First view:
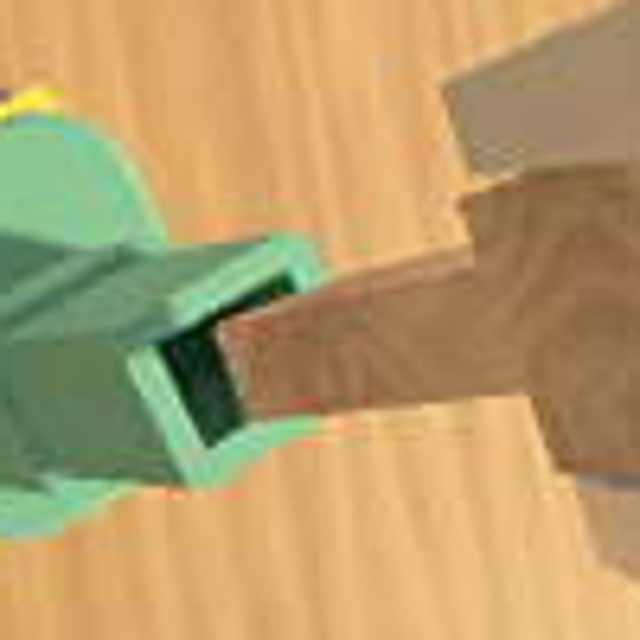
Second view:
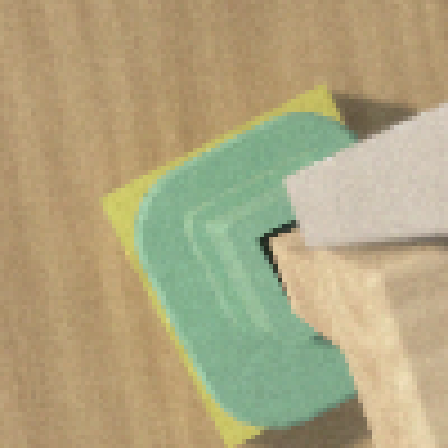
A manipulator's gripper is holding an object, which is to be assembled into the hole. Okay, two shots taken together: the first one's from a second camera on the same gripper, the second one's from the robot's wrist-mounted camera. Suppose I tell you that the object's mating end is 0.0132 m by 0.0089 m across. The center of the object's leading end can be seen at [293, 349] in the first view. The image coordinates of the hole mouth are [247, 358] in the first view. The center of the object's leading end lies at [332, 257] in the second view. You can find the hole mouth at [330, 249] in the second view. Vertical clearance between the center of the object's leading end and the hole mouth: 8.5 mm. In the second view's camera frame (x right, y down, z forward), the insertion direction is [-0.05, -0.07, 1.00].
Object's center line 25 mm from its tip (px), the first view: [413, 327]
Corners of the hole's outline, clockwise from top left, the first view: [152, 345], [287, 268], [338, 370], [206, 450]
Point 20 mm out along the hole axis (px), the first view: [338, 353]
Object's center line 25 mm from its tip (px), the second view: [373, 276]
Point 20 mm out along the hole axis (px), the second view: [356, 254]
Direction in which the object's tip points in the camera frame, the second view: [-0.08, -0.11, 0.99]
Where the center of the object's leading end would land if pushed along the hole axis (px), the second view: [323, 254]
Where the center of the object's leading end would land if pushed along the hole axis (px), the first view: [256, 351]
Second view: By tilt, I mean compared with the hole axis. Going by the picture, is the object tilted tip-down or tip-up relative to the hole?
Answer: tip-up
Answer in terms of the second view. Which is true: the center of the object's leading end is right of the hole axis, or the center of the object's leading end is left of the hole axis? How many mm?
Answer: 0.9 mm left
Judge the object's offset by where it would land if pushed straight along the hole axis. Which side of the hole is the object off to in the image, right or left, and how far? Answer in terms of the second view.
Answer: Left, 0.9 mm
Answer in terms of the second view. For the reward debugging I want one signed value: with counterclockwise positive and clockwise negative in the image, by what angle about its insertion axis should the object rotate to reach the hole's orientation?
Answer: 8.2°
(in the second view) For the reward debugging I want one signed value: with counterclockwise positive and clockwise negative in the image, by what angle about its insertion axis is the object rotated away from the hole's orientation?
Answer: -8.2°
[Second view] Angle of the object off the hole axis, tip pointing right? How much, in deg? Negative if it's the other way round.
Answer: -1.4
